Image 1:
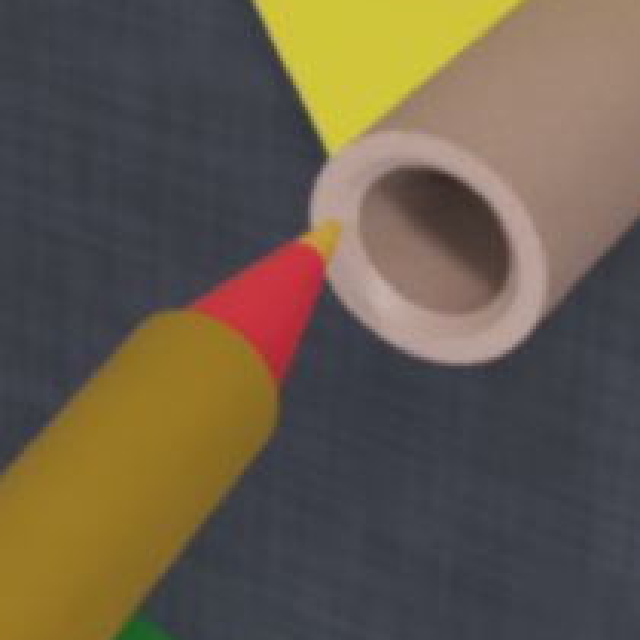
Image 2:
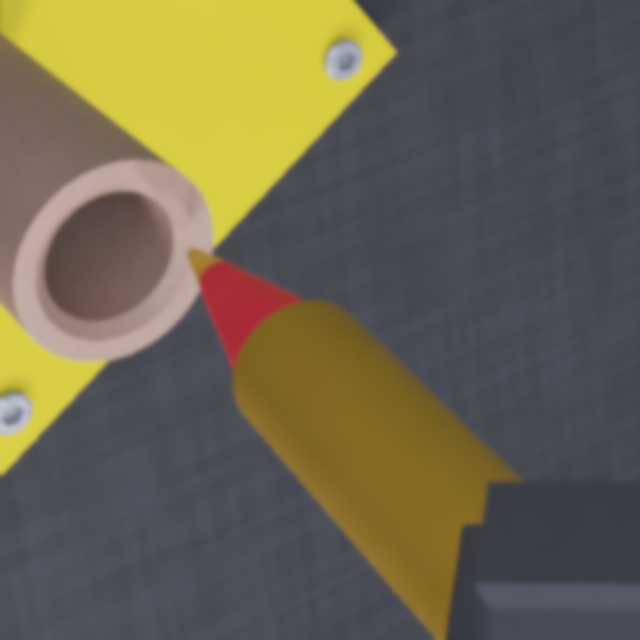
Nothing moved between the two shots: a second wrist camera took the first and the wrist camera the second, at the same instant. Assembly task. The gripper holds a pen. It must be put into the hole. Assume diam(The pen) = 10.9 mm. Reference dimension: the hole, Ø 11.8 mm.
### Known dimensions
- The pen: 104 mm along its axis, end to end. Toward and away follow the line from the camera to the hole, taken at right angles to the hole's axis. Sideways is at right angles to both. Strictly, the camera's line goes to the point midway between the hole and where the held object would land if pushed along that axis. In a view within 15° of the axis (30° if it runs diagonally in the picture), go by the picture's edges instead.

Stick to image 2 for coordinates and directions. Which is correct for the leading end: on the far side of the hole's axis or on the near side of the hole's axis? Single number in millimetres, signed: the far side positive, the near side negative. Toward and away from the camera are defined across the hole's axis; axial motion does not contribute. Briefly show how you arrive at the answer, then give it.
Image 2: leading end at (192, 253), hole at (116, 261)
Image 1: leading end at (335, 225), hole at (424, 248)
Let g be the gap along the axis, d the offset away from image 2's camera, and s the offset downward in image 2
s ≈ -4.6 mm
In image 2 it looks 4.3 mm out along the axis: 0.57 g + 0.82 d + 0.02 s = 4.3
In image 1 it looks 3.4 mm out along the axis: 0.62 g - 0.28 d - 0.73 s = 3.4
Solving: g = 1.9 mm, d = 4.0 mm
Final answer: 4.0
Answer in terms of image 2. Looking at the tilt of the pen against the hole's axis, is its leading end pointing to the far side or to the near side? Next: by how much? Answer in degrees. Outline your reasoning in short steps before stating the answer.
Leading end at (192, 253)
30 mm back along its center line: (341, 410)
If it were straight, that would be at (375, 405)
The difference has a component of 21.9 px to the near side
At about 10.0 px/mm, that's 21.9 / 10.0 = 2.2 mm
Its tail end leans asin(2.2 / 30) = 4° that way, so its leading end points to the far side
Final answer: 4 degrees to the far side
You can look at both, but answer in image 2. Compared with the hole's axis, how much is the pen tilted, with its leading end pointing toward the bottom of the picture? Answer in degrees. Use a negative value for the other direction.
-4
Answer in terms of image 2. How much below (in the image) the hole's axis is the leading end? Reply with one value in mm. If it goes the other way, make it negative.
-4.6
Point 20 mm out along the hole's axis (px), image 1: (286, 376)
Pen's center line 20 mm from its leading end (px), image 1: (216, 365)
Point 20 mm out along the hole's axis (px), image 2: (227, 360)
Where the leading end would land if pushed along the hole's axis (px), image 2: (182, 244)
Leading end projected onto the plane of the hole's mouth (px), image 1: (348, 214)
